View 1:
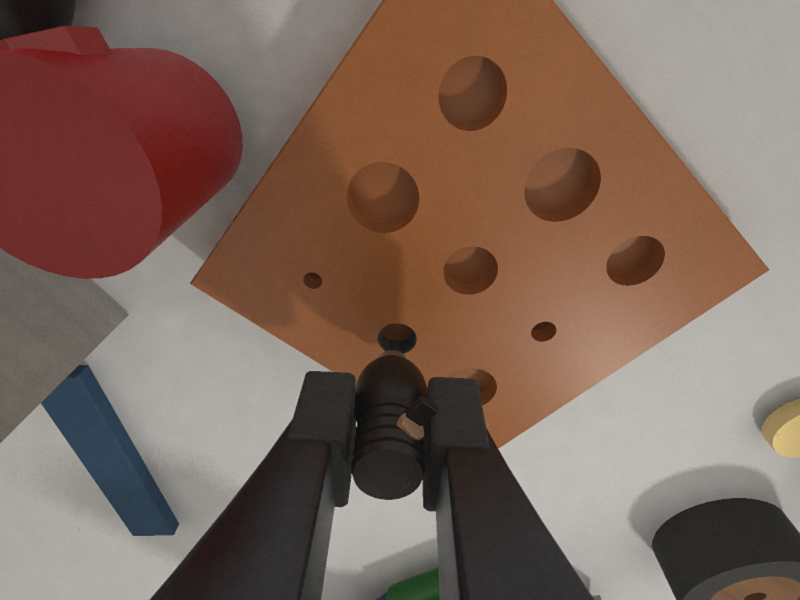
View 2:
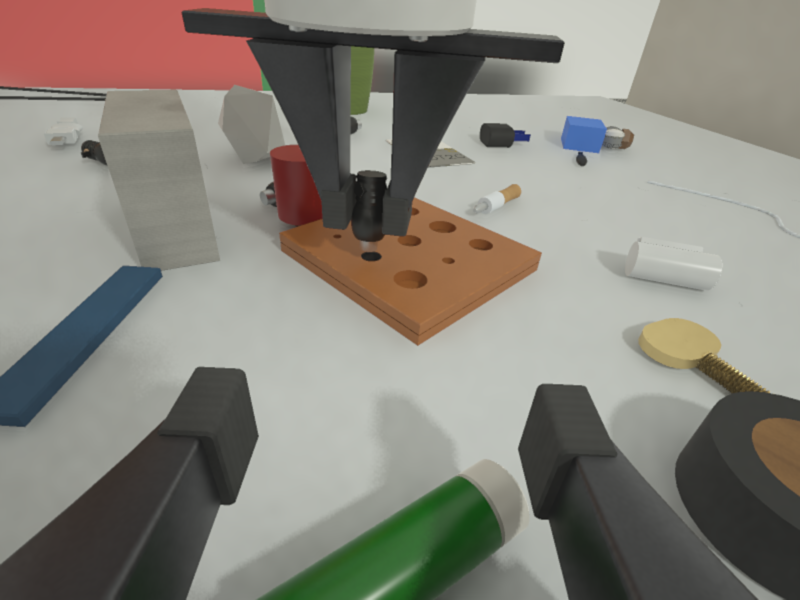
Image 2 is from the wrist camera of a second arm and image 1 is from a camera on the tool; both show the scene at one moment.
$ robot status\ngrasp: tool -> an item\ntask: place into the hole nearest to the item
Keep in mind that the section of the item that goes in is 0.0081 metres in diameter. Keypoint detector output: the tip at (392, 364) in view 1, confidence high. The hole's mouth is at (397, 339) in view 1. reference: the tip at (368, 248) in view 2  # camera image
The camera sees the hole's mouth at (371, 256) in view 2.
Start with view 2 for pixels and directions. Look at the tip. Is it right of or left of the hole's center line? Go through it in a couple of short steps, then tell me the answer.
Tip at (368, 248), hole at (371, 256)
Gap along the axis ≈ 5.5 mm
Pushed straight in, it lands at (368, 259)
Its miss has a component of 3.2 px left
Scale that way ≈ 2.28 px/mm
Offset = 3.2 / 2.28 = 1.4 mm
So: left
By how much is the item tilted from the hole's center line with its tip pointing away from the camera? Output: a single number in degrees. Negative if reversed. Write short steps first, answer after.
If it were straight, the item would be seen about 61° from end-on
It's seen about 68° from end-on
Its rear end leans 68 - 61 = 7° farther from the camera, so its tip points closer to the camera
So: -7
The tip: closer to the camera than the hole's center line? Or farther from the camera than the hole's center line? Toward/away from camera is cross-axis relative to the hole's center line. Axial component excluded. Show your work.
View 2: tip at (368, 248), hole at (371, 256)
View 1: tip at (392, 364), hole at (397, 339)
Let g be the gap along the axis, d the offset away from view 2's camera, and s the offset to the right in view 2
s ≈ -1.4 mm
In view 2 it looks 3.3 mm out along the axis: 0.87 g + 0.49 d = 3.3
In view 1 it looks 5.8 mm out along the axis: 0.61 g - 0.78 d - 0.13 s = 5.8
Solving: g = 5.4 mm, d = -2.9 mm
So: closer
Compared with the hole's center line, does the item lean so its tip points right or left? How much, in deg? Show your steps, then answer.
Tip at (368, 248)
30 mm back along its center line: (371, 177)
If it were straight, that would be at (369, 180)
The difference has a component of 2.0 px right
At about 2.56 px/mm, that's 2.0 / 2.56 = 0.8 mm
Its rear end leans asin(0.8 / 30) = 2° that way, so its tip points left
So: 2 degrees left
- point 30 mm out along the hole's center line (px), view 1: (393, 442)
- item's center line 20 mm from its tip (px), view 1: (389, 425)
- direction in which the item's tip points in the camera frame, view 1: [0.01, -0.44, 0.90]
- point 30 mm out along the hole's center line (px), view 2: (373, 191)
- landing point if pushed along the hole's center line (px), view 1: (393, 349)
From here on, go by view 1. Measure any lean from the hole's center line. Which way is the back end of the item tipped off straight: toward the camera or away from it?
The back end is tipped toward the camera.
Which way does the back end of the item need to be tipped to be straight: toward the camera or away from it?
The back end needs to be tipped away from the camera.
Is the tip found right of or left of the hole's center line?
left
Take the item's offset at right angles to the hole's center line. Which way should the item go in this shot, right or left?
It should go right.
